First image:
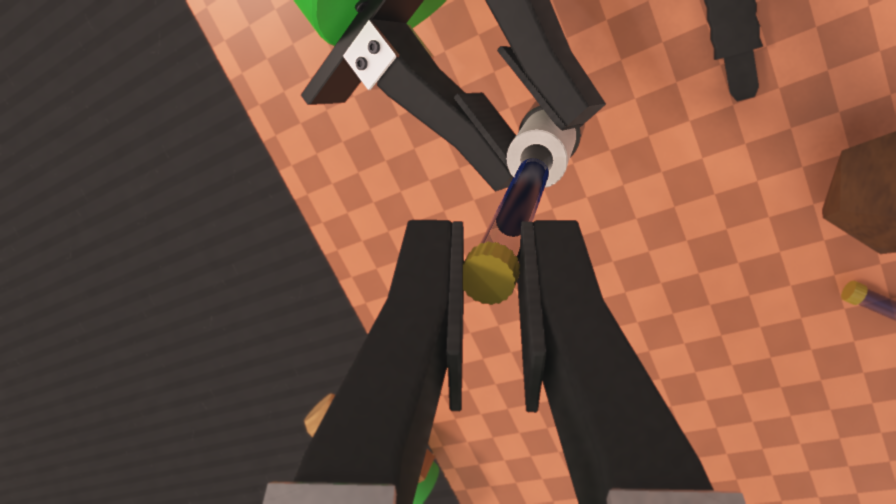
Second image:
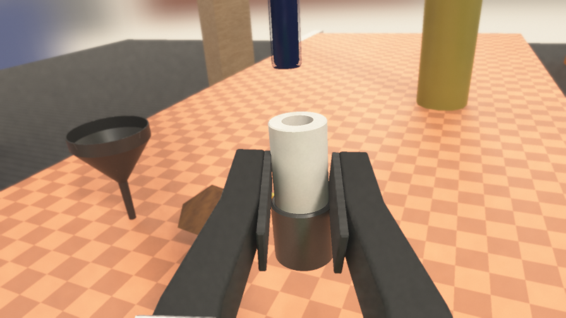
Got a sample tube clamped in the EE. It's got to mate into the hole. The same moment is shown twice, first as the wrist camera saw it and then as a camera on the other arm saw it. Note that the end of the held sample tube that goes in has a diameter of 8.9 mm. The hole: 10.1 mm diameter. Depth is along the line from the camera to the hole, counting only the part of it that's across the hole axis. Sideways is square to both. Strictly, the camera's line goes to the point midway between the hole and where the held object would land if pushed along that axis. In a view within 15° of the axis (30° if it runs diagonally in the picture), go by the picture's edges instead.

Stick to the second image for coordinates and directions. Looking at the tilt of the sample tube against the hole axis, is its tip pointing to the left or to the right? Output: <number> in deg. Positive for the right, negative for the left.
-0.8

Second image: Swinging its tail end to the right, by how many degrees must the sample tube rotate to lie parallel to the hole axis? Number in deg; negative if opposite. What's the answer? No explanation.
-0.8

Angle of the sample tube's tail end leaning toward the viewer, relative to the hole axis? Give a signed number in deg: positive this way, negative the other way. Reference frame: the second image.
-1.3

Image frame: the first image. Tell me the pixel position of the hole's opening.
[536, 160]

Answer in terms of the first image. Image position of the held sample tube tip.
[533, 172]

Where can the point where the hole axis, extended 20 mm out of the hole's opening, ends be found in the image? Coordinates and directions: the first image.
[526, 181]

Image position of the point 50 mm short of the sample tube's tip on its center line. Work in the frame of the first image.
[499, 251]

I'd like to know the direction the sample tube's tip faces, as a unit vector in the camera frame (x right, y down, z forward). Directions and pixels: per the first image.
[0.26, -0.44, 0.86]

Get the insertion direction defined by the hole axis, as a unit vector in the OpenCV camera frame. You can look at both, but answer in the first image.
[0.27, -0.42, 0.87]

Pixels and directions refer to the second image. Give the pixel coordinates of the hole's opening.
[297, 120]

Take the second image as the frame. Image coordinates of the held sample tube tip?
[286, 66]

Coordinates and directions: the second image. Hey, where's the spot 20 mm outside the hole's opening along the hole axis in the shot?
[293, 55]

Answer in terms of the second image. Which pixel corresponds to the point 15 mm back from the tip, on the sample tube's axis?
[284, 13]

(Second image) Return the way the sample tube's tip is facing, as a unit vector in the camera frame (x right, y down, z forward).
[0.05, 0.92, 0.39]

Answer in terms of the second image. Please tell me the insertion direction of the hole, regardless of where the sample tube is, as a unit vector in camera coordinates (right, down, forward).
[0.07, 0.91, 0.41]

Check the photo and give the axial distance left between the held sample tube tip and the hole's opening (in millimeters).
16.8 mm

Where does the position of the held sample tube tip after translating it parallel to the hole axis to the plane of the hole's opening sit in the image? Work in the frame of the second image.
[290, 120]

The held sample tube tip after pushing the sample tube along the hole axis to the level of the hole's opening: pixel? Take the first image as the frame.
[541, 155]

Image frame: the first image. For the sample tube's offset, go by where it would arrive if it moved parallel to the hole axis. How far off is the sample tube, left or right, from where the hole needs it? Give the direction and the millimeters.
0.8 mm right
